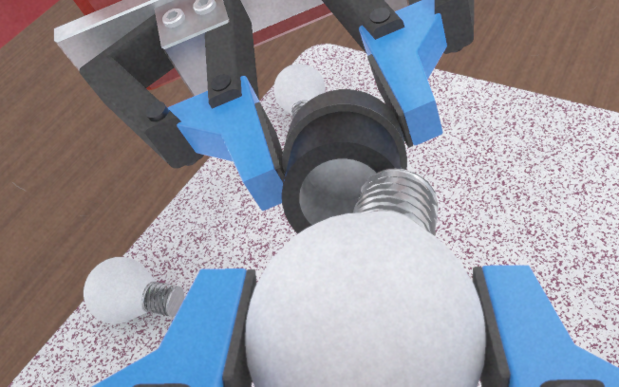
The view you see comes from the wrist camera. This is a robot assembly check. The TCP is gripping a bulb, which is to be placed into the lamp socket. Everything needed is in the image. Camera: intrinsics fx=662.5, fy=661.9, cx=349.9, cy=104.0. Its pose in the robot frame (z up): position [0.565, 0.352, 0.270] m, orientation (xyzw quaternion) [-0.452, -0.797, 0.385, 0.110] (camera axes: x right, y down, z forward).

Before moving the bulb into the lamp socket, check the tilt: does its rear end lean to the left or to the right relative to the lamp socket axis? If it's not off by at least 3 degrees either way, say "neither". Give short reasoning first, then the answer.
Leading end at (398, 202)
30 mm back along its center line: (367, 322)
If it were straight, that would be at (412, 312)
The difference has a component of 45.4 px to the left
At about 7.72 px/mm, that's 45.4 / 7.72 = 5.9 mm
Its rear end leans asin(5.9 / 30) = 11° that way, so its leading end points to the right
Final answer: left

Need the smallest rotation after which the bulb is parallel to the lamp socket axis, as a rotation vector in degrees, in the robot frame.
[-2, -5, 11]

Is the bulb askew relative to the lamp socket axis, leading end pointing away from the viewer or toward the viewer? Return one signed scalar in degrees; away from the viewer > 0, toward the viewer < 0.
-4

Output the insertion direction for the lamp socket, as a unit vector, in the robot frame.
[-0.71, -0.58, -0.40]

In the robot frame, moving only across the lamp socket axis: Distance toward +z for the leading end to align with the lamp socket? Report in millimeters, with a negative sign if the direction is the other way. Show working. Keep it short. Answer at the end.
Move to the right ≈ -9.6 mm, along [-0.58, 0.81, -0.13]
Move away from the viewer ≈ -0.2 mm, along [0.40, 0.14, -0.91]
z: -9.6 × -0.13 + -0.2 × -0.91 = 1.4 mm
Final answer: 1.4
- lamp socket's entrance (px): (343, 198)
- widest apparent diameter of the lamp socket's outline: 87 px
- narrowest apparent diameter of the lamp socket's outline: 78 px
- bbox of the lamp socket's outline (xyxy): [299, 159, 386, 236]
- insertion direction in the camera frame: [0.01, -0.33, 0.94]
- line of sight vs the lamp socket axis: 28 degrees
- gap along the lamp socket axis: 1.5 mm
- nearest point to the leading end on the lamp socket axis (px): (342, 202)
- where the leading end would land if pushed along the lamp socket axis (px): (398, 198)
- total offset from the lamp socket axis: 9.6 mm
